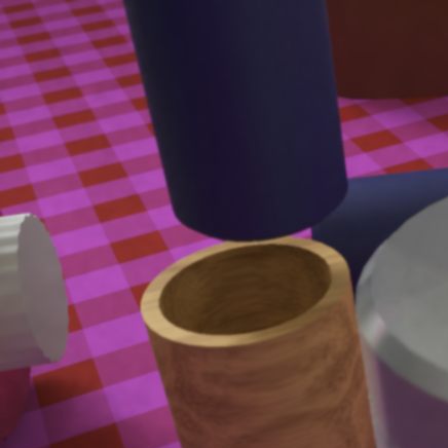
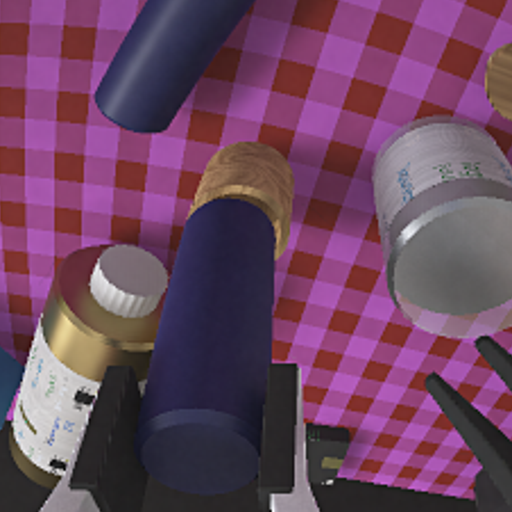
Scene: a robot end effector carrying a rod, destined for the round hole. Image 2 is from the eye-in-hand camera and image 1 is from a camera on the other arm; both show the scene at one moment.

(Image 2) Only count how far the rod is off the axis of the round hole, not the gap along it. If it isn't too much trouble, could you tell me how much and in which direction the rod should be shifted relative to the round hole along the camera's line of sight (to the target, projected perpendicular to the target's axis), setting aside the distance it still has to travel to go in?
6.3 mm away from the camera

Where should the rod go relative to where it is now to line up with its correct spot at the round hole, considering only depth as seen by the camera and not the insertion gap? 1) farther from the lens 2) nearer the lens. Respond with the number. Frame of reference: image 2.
1

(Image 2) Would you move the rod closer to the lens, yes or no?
No

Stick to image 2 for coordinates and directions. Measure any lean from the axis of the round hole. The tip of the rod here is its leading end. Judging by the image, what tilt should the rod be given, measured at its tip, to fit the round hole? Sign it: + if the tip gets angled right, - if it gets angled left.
2°

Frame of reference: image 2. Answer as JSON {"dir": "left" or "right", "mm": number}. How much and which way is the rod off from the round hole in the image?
{"dir": "left", "mm": 2.3}
